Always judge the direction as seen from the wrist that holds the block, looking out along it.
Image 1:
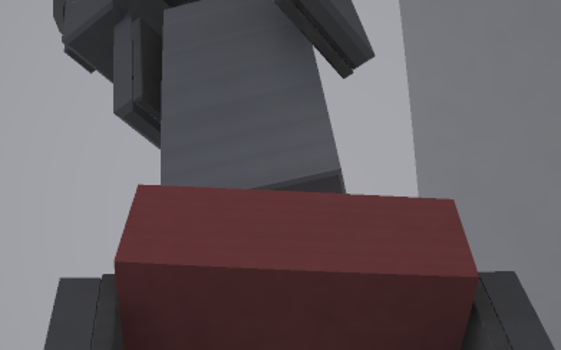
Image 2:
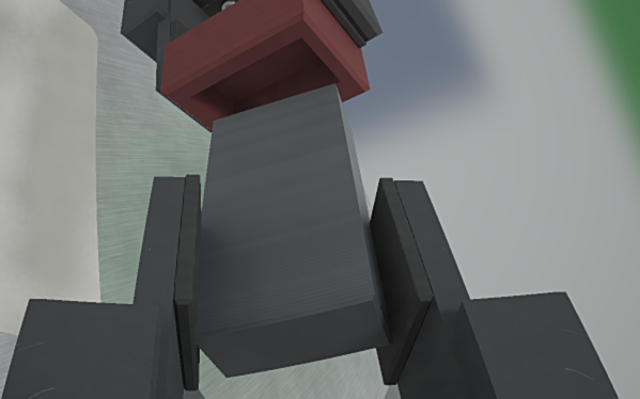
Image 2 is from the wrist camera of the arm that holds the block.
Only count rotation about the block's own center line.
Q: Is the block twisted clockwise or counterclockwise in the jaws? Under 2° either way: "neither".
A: Counterclockwise

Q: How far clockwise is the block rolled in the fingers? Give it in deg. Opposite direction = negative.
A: -24
